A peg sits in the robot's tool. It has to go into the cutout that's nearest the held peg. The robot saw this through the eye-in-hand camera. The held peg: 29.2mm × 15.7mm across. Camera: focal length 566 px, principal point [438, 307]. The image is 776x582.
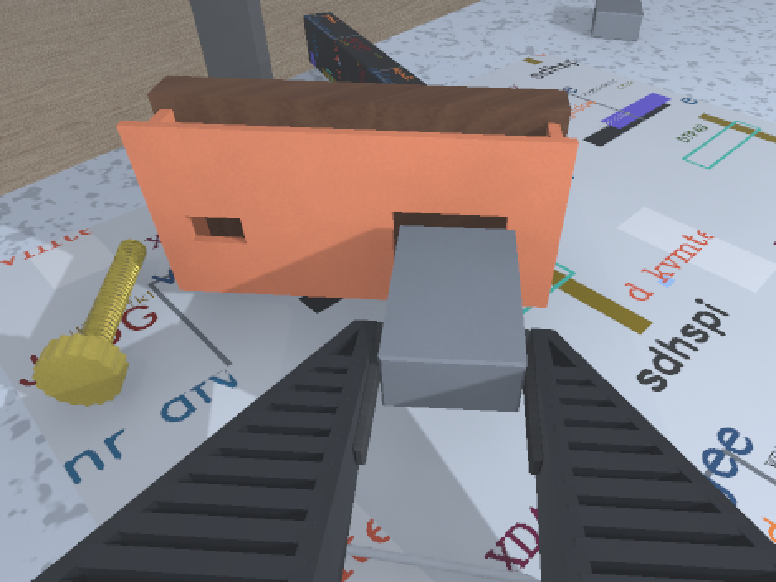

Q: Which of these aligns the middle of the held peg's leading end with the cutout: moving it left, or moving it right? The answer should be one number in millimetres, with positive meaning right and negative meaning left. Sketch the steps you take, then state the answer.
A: Tip at [456, 250], cutout at [448, 240]
Gap along the axis ≈ 2.9 mm
Pushed straight in, it lands at [456, 244]
Its miss has a component of 8.2 px right
Scale that way ≈ 3.75 px/mm
Offset = 8.2 / 3.75 = 2.2 mm
Answer: -2.2
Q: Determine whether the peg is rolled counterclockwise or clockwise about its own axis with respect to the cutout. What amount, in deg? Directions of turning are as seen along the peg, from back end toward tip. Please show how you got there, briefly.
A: Across its tip, its midline runs from [403, 248] to [509, 252]
Matched to the cutout, that would run from [403, 248] to [509, 252]
So it's rolled about 0°
Answer: 0°
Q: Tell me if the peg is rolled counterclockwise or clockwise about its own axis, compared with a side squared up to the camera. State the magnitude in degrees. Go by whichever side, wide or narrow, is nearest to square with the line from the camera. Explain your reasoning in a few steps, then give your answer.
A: Across its tip, its midline runs from [403, 248] to [509, 252]
Square to the camera, that would run from [403, 248] to [509, 252]
So it's rolled about 0°
Answer: 0°
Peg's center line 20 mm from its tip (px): [454, 301]
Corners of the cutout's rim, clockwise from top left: [391, 211], [508, 216], [502, 267], [393, 262]
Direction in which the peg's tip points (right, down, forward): [0.05, -0.68, 0.73]
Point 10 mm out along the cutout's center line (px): [447, 263]
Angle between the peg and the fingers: 1°
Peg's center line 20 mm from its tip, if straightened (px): [454, 301]
